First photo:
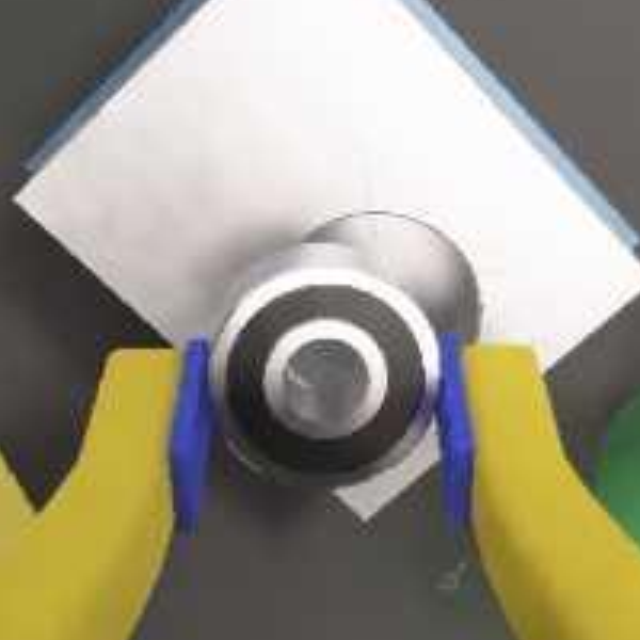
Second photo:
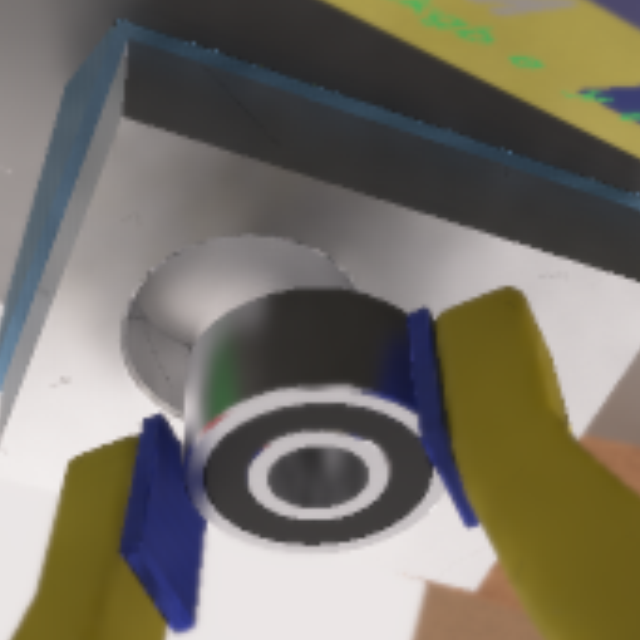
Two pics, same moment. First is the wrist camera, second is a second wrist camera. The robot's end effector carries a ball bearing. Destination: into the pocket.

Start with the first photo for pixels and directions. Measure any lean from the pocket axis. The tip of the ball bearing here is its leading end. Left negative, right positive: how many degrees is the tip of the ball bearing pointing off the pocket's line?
-5°

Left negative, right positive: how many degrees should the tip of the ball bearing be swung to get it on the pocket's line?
5°

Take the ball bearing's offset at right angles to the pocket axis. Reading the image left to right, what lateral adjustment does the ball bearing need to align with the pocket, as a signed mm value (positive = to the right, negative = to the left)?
+6 mm

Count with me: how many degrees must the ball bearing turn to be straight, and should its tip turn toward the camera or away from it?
7 degrees, toward the camera.

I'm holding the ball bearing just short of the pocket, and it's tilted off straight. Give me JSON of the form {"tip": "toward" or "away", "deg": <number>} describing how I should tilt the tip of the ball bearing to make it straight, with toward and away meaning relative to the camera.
{"tip": "toward", "deg": 7}
